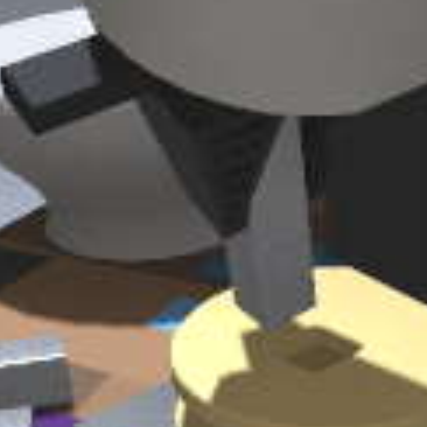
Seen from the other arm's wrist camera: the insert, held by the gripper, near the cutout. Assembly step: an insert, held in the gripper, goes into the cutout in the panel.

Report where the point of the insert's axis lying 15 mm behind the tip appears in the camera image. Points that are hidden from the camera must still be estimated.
[267, 244]
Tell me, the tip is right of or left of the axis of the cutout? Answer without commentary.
left
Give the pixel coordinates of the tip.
[275, 303]
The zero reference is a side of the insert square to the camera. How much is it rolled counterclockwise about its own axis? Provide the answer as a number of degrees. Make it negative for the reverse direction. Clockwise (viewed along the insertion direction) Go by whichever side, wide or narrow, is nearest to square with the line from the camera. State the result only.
31
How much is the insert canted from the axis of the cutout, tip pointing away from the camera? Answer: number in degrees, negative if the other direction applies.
10
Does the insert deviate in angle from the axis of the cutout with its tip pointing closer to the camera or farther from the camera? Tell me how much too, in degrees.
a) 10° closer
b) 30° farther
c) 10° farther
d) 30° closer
c
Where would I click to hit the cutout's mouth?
[315, 347]
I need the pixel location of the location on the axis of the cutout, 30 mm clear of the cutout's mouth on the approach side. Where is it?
[308, 213]
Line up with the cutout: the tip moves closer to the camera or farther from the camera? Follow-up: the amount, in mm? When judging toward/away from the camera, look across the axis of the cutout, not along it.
8.4 mm closer
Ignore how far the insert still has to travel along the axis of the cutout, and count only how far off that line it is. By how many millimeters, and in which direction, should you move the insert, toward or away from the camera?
8.4 mm toward the camera
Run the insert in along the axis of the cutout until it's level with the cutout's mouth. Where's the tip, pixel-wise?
[276, 330]
